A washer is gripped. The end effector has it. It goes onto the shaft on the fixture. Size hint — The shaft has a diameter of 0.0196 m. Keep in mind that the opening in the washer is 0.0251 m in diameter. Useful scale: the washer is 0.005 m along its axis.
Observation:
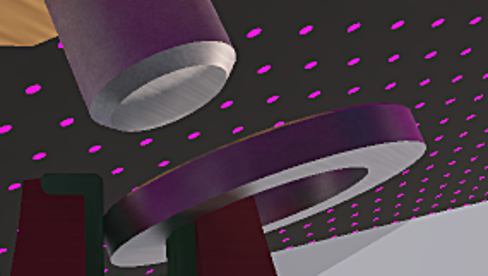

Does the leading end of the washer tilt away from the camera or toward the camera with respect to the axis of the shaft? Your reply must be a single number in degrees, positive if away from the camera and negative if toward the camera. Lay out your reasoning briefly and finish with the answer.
If it were straight, the washer would be seen about 75° from end-on
It's seen about 79° from end-on
Its rear end leans 79 - 75 = 4° away from the camera, so its leading end points toward the camera
Final answer: -4

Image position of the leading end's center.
[251, 174]

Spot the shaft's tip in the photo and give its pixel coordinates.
[169, 99]

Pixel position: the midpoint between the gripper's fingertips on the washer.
[134, 187]

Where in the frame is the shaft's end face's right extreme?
[226, 73]

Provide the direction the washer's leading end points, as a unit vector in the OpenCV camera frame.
[-0.31, -0.92, 0.25]

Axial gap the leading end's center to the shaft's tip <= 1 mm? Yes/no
No

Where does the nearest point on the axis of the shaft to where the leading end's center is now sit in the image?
[209, 191]
